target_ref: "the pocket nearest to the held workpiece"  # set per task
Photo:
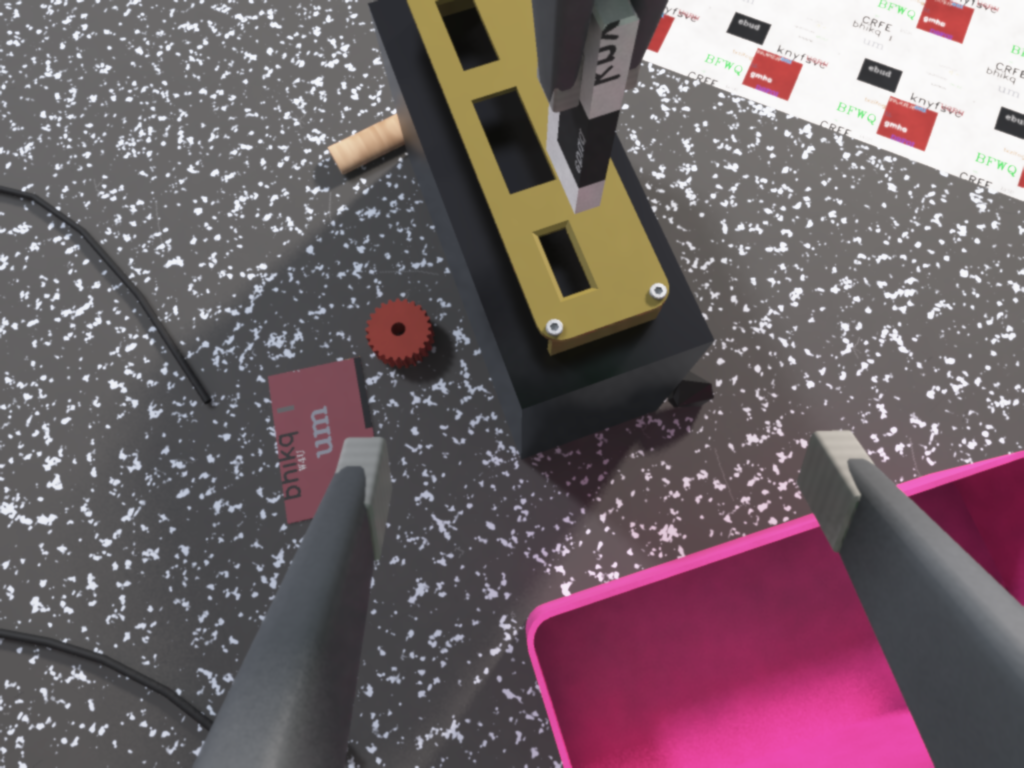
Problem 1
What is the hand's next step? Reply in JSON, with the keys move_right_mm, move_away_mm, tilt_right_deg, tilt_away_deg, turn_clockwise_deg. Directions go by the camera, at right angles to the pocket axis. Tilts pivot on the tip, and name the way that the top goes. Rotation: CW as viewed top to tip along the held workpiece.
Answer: {"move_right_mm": 1.2, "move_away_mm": -0.4, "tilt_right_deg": 0, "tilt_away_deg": 0, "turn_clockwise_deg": 0}

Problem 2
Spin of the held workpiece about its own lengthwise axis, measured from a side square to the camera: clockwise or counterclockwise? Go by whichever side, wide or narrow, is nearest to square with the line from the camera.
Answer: counterclockwise
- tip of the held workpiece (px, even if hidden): (572, 178)
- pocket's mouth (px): (564, 260)
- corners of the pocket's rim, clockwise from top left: (537, 234), (565, 225), (592, 286), (563, 296)
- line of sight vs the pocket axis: 26.3°
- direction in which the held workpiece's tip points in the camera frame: [0.01, 0.28, 0.96]
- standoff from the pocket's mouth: 54.9 mm
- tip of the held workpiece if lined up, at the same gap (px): (576, 179)
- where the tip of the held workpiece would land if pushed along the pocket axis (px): (561, 259)
